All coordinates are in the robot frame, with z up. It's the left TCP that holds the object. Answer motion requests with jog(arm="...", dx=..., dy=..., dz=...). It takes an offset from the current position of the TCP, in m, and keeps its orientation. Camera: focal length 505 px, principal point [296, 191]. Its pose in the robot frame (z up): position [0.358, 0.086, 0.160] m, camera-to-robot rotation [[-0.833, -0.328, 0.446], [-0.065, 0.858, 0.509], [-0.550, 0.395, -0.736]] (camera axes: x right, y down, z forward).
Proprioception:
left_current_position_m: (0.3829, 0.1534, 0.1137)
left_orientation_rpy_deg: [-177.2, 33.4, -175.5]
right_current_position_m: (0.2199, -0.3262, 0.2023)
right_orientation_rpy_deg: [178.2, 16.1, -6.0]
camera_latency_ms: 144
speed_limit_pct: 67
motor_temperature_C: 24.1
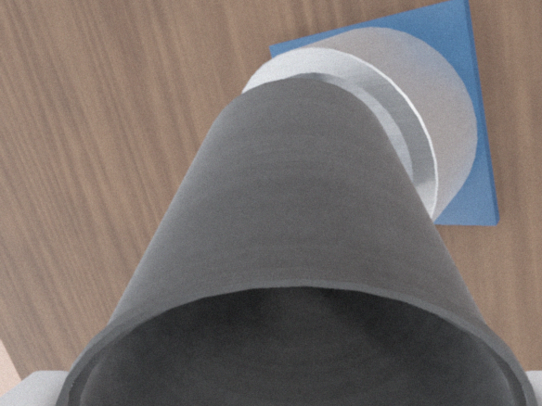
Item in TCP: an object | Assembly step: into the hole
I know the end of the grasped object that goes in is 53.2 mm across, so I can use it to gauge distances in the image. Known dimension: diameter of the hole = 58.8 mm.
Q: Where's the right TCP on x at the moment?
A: 0.2199 m

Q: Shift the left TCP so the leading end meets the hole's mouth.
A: jog(arm="left", dx=-0.0003, dy=0.0054, dz=-0.0148)
